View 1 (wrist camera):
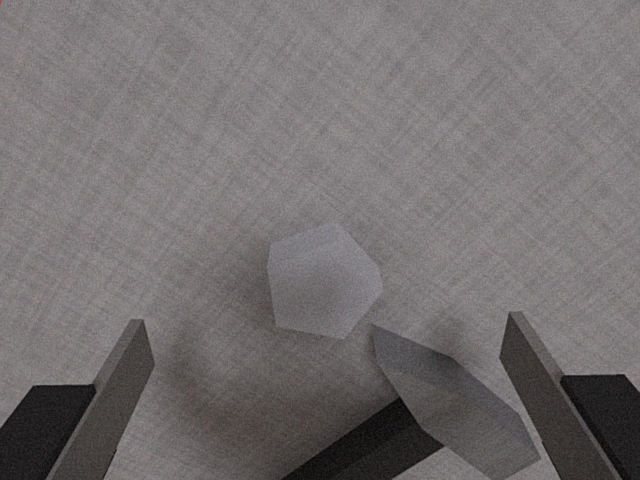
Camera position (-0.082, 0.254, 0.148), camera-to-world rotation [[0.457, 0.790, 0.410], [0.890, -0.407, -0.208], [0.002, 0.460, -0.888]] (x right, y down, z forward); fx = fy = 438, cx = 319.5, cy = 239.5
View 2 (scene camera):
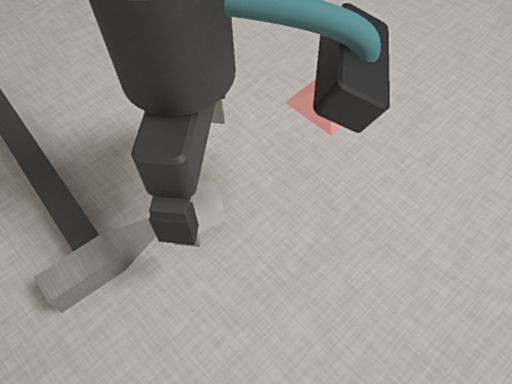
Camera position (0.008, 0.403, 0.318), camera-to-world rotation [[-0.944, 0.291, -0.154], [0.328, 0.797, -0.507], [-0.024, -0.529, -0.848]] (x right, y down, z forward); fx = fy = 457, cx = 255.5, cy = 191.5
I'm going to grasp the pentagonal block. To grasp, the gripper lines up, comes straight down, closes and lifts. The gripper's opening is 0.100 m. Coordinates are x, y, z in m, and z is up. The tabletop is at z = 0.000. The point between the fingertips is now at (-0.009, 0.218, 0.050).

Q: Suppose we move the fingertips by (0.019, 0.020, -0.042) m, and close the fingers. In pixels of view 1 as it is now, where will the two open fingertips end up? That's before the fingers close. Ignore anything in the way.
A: (262, 283) and (527, 277)

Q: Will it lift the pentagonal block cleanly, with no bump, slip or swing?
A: Yes.

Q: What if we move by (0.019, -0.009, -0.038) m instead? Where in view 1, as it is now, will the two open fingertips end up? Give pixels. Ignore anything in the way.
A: (195, 317) and (456, 311)

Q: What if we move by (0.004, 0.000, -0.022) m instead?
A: (180, 306) and (482, 300)
